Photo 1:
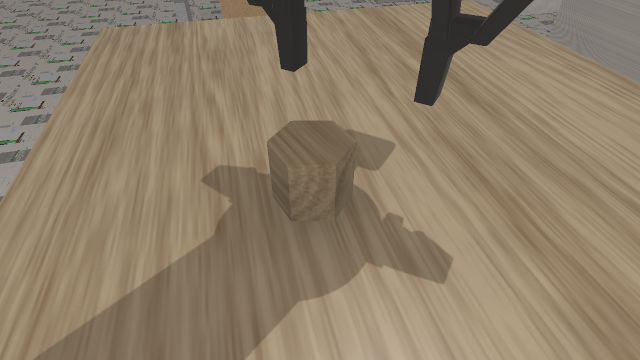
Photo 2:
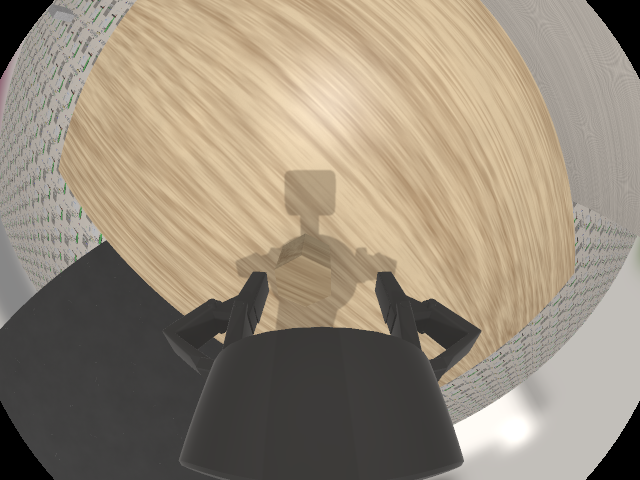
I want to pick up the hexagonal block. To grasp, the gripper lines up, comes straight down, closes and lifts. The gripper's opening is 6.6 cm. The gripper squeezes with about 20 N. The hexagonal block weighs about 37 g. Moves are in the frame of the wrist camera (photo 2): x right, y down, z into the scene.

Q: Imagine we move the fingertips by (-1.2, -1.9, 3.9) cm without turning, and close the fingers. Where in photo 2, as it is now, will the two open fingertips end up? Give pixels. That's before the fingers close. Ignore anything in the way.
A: (264, 248) and (349, 248)

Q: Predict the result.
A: It slips out as the fingers close.
